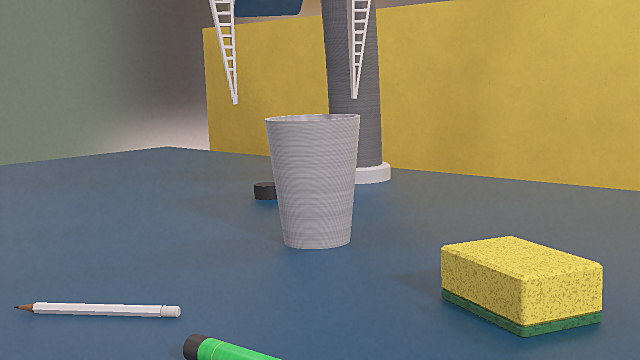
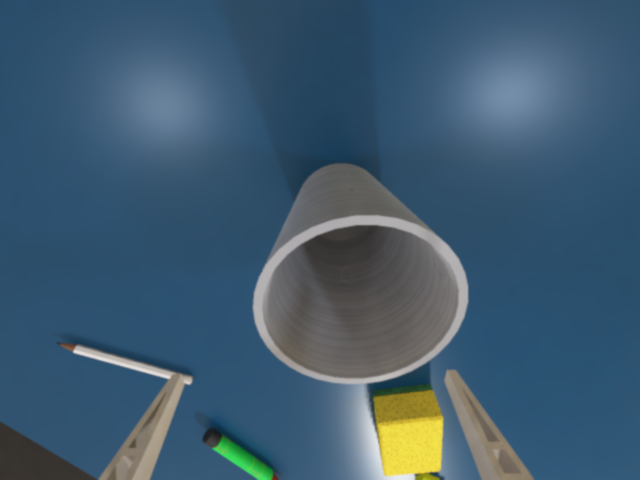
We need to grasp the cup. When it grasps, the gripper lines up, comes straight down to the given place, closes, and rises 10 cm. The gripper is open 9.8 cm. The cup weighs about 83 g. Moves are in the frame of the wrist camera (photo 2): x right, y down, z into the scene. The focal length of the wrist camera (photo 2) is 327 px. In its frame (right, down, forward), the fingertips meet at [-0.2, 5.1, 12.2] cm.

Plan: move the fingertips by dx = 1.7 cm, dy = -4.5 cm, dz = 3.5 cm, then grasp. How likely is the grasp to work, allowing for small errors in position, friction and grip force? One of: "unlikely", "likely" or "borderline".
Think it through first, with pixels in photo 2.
Open fingertips: [249, 254] and [453, 252]
Their height above the table: 7.4 cm
Way in: clear.
The fingers overlap it by 3.6 cm from their tips.
Width at the pads: 8.1 cm
Once gripped, the pads press on it head-on.
Weight: about 83 g
Center of mass: [347, 242], 0.6 cm horizontally from the middle of where it's gripped
The pads can hold that.
Answer: likely
